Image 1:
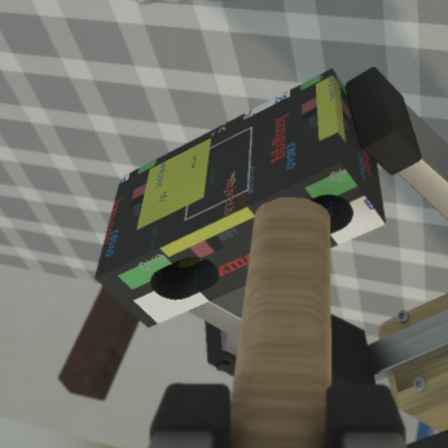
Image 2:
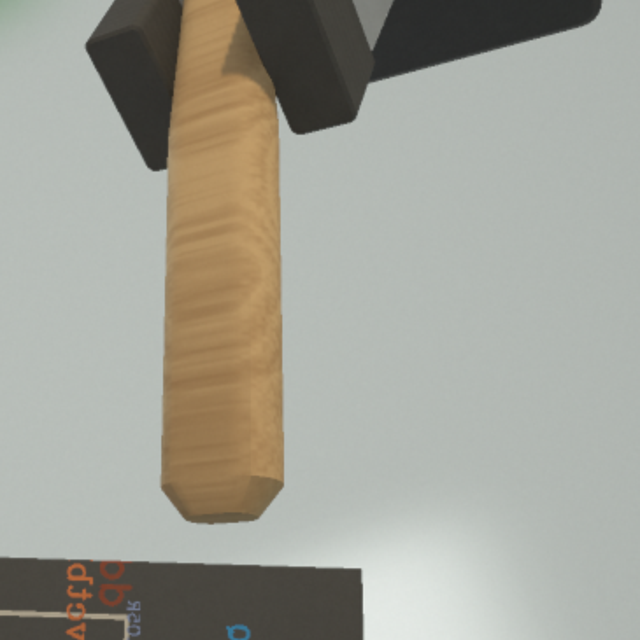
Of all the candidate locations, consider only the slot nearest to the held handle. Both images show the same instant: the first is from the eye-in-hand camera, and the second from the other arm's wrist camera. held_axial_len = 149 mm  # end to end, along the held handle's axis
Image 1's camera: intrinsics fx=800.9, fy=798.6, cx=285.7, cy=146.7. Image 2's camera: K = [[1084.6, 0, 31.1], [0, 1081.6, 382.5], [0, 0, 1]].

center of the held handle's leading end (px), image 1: (293, 208)
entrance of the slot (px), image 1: (315, 219)
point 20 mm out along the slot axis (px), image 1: (318, 284)
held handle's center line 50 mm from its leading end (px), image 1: (281, 390)
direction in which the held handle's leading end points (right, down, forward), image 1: [0.04, -0.51, 0.86]
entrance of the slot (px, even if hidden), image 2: (226, 568)
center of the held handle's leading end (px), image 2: (221, 518)
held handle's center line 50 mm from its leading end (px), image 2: (222, 161)
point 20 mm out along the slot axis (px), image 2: (226, 395)
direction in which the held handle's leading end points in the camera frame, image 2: [-0.06, 0.95, -0.32]
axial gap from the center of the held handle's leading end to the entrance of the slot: 7 mm
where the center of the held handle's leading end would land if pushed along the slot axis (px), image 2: (221, 573)
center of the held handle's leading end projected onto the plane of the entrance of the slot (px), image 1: (292, 188)
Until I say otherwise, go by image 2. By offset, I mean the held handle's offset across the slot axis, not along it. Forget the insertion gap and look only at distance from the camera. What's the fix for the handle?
Move it toward the camera.
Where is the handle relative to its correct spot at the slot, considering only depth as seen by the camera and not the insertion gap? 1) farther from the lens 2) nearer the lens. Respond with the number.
1
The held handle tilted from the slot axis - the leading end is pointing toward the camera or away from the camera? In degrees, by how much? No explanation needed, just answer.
toward, 6°
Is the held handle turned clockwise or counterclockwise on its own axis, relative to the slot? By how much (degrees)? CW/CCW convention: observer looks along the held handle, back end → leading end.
clockwise, 32°
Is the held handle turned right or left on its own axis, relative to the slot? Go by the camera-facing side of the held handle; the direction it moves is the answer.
left
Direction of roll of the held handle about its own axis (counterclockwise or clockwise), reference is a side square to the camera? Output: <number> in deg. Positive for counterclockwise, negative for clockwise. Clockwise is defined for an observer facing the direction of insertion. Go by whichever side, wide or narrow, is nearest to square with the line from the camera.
-28
